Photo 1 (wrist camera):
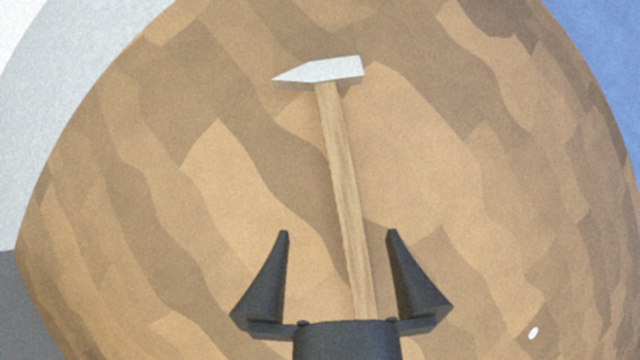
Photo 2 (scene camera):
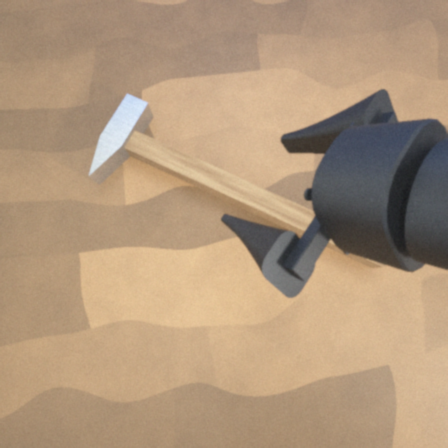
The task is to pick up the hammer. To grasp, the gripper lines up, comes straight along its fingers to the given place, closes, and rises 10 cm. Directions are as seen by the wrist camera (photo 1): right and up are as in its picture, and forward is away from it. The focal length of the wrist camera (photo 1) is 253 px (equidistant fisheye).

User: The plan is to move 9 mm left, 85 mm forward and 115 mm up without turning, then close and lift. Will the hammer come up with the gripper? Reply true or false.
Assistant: true

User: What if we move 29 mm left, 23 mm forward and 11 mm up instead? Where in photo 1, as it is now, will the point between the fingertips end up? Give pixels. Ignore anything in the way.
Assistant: (292, 213)

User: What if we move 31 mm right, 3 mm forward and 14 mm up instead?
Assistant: (387, 211)

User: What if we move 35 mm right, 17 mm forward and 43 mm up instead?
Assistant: (388, 165)

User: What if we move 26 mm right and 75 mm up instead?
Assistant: (381, 110)
